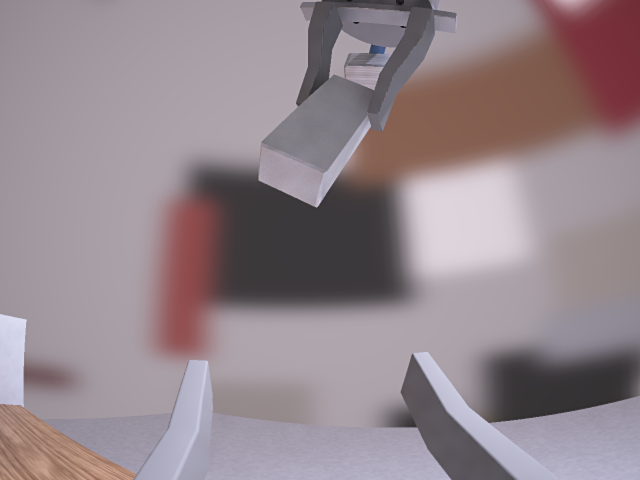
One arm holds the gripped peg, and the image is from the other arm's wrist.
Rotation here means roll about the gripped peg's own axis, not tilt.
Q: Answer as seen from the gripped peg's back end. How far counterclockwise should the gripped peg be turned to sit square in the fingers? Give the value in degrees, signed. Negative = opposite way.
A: -16
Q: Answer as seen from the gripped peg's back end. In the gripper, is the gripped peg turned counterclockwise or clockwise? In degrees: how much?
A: counterclockwise, 16°
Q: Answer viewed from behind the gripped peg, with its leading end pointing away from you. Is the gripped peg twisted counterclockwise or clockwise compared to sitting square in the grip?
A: counterclockwise
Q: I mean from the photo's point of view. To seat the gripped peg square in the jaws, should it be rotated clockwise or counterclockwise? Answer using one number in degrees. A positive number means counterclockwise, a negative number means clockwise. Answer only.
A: +16
